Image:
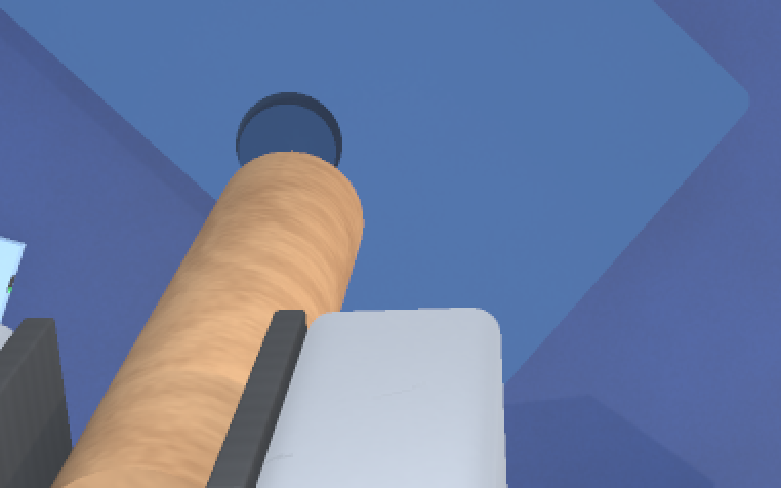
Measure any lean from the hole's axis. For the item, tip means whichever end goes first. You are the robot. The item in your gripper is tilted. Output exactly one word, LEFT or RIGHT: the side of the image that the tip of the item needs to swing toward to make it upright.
LEFT

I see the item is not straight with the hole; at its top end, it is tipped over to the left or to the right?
It is tipped to the left.

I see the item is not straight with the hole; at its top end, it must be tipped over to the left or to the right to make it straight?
It must be tipped to the right.

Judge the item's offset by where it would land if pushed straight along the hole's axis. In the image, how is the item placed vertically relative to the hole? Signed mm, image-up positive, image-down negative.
-11.7 mm

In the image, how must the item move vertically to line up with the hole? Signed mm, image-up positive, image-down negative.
+11.7 mm

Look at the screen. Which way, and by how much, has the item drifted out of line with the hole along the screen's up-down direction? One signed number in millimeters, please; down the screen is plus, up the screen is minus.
+11.7 mm

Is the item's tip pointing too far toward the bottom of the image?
No

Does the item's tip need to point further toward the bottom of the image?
Yes

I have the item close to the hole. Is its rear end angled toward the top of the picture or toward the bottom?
Bottom

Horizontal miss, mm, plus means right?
-0.7 mm

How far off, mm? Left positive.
0.7 mm

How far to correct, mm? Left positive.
-0.7 mm
